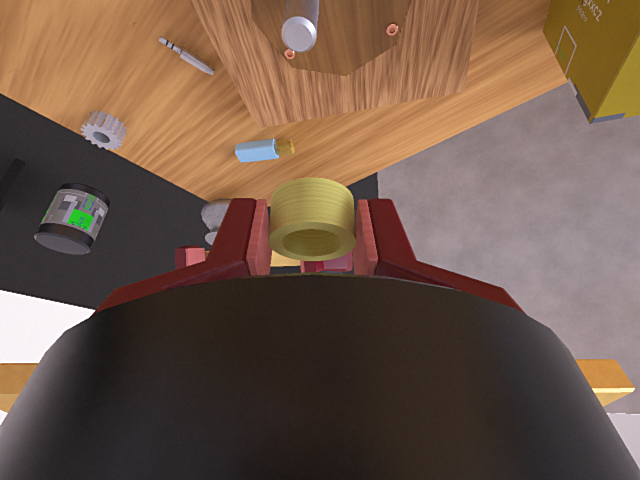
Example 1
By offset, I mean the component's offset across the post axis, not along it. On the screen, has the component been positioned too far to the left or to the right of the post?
It has been positioned too far to the right.
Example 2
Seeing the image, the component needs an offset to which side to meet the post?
The left
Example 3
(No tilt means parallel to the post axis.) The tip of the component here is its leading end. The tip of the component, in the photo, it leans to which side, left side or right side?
left
